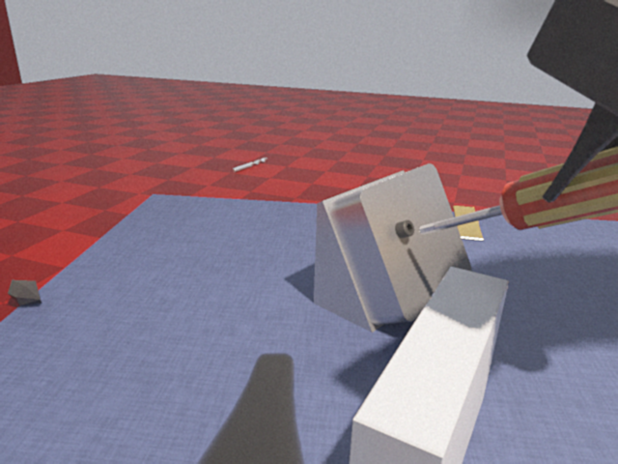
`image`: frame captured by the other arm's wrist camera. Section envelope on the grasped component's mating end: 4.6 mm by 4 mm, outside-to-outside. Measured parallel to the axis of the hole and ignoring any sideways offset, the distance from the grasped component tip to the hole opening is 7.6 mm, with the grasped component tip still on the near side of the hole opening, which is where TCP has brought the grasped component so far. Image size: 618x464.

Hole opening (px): (409, 227)
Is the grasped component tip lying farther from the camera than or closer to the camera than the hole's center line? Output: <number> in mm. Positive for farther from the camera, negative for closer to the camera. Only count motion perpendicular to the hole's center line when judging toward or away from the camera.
-1.2
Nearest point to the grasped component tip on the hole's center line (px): (421, 224)
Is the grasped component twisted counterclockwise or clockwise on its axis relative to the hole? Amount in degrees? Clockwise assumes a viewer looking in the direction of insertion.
Unclear from this view: somewhere between 31° clockwise and 16° counterclockwise. I'd look again from closer, or from another side.
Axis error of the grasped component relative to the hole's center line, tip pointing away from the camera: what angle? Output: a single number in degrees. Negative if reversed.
2
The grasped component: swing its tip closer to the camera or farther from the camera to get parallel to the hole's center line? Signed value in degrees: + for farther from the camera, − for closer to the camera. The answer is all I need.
-2
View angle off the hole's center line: 55°
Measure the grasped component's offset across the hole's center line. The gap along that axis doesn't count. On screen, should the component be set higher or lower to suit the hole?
higher
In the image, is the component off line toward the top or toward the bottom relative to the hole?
Toward the bottom
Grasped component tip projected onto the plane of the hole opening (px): (410, 233)
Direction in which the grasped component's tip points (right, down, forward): [-0.62, 0.20, 0.76]
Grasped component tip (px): (421, 230)
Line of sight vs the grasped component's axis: 54°
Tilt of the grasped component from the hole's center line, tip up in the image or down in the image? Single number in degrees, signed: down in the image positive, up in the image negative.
0
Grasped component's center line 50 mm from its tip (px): (510, 207)
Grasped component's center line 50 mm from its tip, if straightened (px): (512, 207)
